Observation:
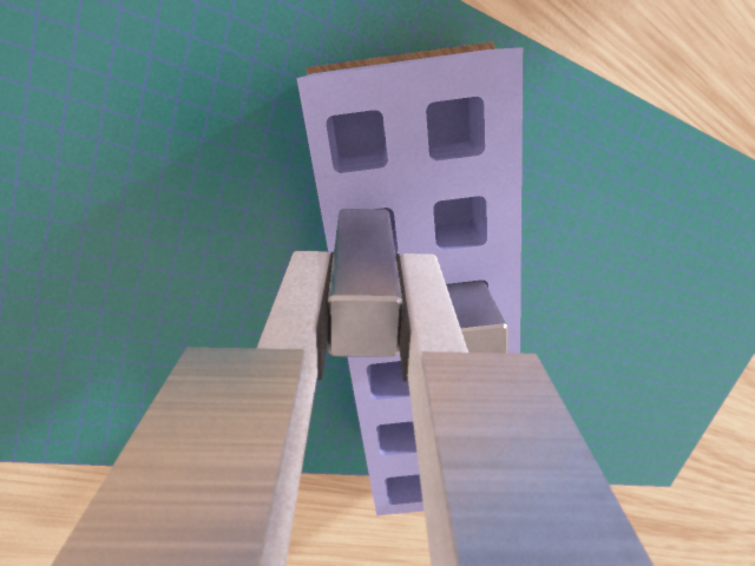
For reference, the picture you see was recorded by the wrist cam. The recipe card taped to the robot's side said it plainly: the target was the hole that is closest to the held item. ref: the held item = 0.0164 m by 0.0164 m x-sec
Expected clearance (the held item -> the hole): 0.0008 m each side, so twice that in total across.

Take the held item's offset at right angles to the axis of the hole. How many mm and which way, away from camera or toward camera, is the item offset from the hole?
3.7 mm toward the camera.
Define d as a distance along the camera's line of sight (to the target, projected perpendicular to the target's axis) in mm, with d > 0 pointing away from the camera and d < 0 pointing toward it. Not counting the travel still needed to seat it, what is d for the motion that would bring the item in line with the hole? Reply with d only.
3.7
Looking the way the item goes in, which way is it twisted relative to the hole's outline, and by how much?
Clockwise, 9°
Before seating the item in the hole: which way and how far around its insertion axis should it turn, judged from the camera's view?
counterclockwise 9°
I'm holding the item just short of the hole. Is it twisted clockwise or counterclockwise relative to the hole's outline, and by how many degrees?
Clockwise, 9 degrees.
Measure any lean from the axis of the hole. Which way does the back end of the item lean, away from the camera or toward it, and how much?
Away from the camera, 3 degrees.
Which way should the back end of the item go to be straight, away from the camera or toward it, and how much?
Toward the camera, 3 degrees.
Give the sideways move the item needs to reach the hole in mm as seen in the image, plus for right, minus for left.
+2.2 mm
